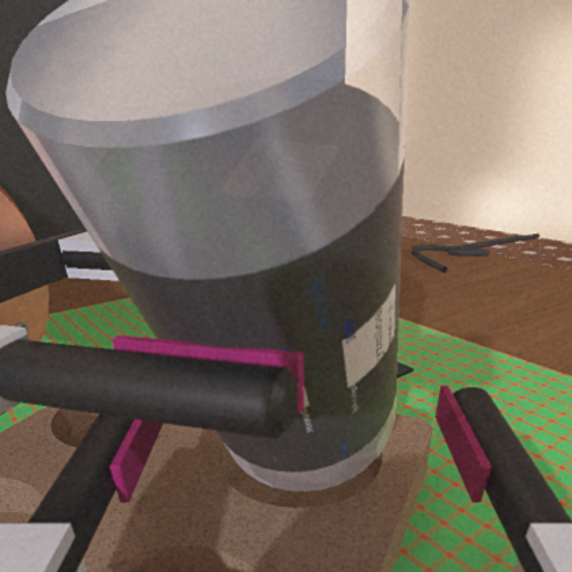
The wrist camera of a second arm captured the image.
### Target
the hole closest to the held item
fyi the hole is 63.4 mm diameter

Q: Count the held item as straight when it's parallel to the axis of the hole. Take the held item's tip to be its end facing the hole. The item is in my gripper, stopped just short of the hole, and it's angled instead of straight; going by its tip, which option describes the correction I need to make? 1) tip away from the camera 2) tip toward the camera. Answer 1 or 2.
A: 2

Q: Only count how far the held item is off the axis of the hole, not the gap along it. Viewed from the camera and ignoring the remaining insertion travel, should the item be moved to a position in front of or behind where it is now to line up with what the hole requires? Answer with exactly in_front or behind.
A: behind

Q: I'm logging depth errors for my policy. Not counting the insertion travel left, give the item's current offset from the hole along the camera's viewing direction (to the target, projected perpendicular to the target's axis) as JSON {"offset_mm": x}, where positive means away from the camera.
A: {"offset_mm": -7.3}

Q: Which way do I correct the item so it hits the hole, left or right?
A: left

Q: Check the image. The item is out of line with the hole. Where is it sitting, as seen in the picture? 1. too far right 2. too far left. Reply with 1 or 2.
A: 1

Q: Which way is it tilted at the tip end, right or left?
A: right

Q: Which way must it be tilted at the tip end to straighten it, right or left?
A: left

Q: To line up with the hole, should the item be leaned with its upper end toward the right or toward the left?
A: Its upper end should be leaned toward the right.
